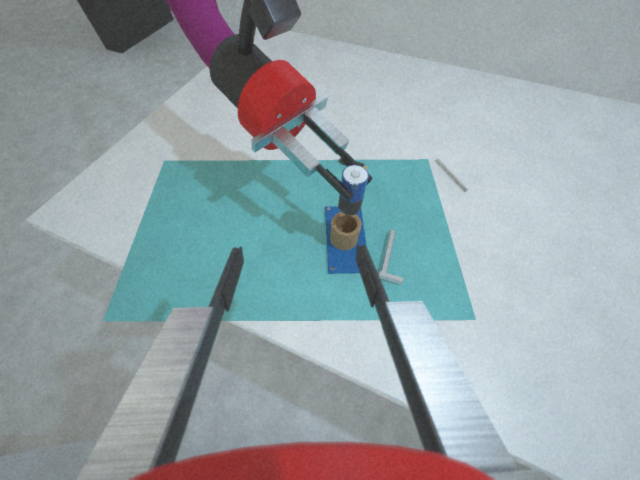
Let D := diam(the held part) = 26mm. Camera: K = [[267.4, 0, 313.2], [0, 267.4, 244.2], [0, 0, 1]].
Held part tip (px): (349, 206)
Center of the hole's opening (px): (346, 222)
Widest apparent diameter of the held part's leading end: 23 px
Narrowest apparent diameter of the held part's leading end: 18 px
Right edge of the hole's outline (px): (357, 224)
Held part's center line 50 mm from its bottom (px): (355, 174)
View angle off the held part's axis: 38 degrees
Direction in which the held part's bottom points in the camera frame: [0.00, 0.49, 0.87]
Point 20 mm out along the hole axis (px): (348, 213)
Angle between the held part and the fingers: 75 degrees
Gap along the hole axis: 33.6 mm
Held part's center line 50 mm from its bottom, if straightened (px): (355, 174)
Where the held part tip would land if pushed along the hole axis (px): (346, 222)
